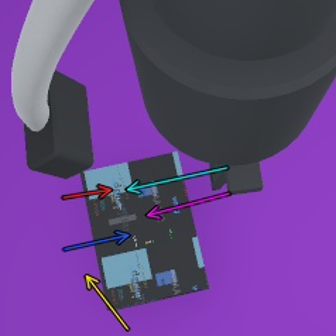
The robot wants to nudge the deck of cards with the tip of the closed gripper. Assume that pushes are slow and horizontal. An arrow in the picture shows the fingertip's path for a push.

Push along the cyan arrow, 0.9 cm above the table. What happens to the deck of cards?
It slides, and turns counterclockwise by about 35° (seen from above).
